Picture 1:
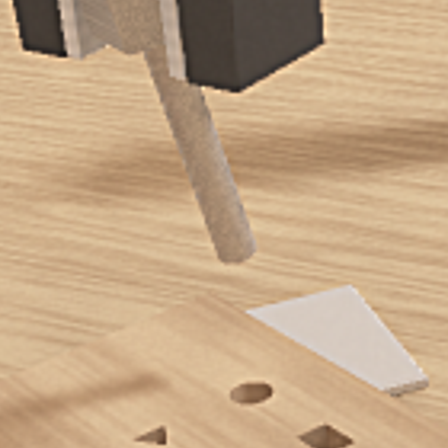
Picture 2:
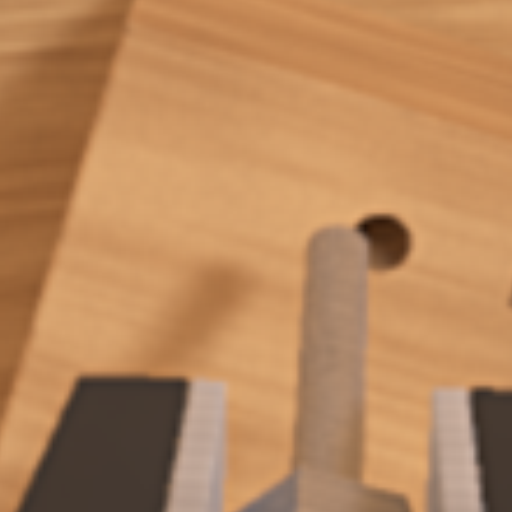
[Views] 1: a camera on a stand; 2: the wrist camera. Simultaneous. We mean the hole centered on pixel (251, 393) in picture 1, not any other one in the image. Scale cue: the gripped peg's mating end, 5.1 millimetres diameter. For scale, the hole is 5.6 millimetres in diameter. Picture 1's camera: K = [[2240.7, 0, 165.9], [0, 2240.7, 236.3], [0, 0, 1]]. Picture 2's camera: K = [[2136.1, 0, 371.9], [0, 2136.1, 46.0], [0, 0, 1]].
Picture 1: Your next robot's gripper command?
Swing the gripped peg's tail end 10.0° right and 10.4° farther from the camera, pivoting on its tip. Shift the gripped peg 0.6 mm left and 6.4 mm closer to the camera. Then guide it straight in.
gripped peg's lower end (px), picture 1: (237, 251)
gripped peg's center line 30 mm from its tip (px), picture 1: (167, 57)
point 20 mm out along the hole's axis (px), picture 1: (232, 251)
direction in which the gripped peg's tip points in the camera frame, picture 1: [0.29, 0.77, 0.57]
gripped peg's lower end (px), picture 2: (337, 250)
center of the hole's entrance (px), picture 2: (380, 242)
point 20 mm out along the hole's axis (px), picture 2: (383, 325)
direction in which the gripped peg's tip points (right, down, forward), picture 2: [0.01, -0.48, 0.88]
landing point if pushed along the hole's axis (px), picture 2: (339, 186)
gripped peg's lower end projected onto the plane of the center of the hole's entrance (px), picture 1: (252, 367)
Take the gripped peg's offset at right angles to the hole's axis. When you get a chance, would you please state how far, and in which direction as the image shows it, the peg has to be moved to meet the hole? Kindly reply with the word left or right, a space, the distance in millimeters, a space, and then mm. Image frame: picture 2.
right 3.7 mm
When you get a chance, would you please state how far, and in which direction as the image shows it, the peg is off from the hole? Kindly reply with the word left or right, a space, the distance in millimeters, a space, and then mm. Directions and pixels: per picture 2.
left 3.7 mm
